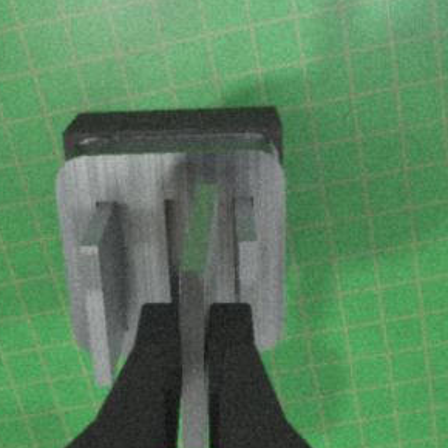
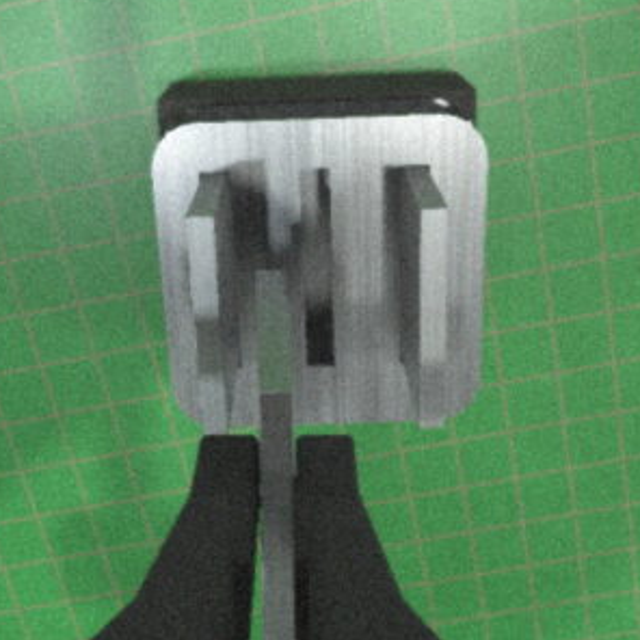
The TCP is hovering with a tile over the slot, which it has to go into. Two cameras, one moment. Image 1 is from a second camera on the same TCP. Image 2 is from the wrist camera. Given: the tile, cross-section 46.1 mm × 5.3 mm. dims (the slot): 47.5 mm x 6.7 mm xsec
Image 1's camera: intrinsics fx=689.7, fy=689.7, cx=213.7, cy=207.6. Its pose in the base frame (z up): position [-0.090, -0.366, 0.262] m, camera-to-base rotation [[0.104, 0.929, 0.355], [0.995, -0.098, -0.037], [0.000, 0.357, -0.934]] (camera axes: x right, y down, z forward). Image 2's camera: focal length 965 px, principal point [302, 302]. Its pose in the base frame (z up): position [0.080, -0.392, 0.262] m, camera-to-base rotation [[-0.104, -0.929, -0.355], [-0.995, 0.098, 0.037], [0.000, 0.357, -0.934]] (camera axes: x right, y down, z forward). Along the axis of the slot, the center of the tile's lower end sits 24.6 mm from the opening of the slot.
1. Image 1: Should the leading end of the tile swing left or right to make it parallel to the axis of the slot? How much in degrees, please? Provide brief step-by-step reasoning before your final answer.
Leading end at [208, 258]
50 mm back along its center line: [194, 354]
If it were straight, that would be at [206, 354]
The difference has a component of 11.4 px left
At about 4.47 px/mm, that's 11.4 / 4.47 = 2.6 mm
Its tail end leans asin(2.6 / 50) = 3° that way, so its leading end points right
=> left, 3°
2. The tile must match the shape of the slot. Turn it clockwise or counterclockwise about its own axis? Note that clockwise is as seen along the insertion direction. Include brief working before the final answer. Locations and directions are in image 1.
Across its leading end, its midline runs from [199, 258] to [217, 259]
Matched to the slot, that would run from [199, 258] to [217, 258]
So it's rolled about 2° clockwise
=> counterclockwise
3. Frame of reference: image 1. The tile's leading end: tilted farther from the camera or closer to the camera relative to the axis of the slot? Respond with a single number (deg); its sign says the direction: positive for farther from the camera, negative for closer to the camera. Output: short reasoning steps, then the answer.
Leading end at [208, 258]
50 mm back along its center line: [194, 354]
If it were straight, that would be at [206, 354]
The difference has a component of 0.9 px farther from the camera
At about 3.84 px/mm, that's 0.9 / 3.84 = 0.2 mm
Its tail end leans asin(0.2 / 50) = 0° that way
=> 0
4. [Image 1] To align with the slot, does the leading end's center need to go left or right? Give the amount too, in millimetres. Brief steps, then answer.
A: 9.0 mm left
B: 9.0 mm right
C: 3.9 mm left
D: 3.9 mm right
Leading end at [208, 258], slot at [178, 266]
Gap along the axis ≈ 24.6 mm
Pushed straight in, it lands at [208, 226]
Its miss has a component of 27.6 px right
Scale that way ≈ 3.05 px/mm
Offset = 27.6 / 3.05 = 9.0 mm
=> A
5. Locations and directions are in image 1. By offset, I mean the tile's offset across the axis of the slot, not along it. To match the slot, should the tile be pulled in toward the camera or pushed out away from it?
Pushed out
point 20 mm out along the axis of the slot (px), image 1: [175, 294]
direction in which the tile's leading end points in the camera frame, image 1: [0.05, -0.36, 0.93]
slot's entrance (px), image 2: [317, 271]
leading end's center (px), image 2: [270, 374]
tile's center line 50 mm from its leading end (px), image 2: [276, 507]
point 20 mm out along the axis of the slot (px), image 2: [319, 302]
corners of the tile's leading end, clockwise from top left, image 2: [255, 269], [282, 269], [283, 470], [259, 471]
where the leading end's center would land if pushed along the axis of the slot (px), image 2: [273, 329]
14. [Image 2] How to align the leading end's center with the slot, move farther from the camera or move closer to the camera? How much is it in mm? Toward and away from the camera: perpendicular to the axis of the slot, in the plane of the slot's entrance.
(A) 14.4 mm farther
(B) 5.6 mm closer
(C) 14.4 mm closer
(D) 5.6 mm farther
C
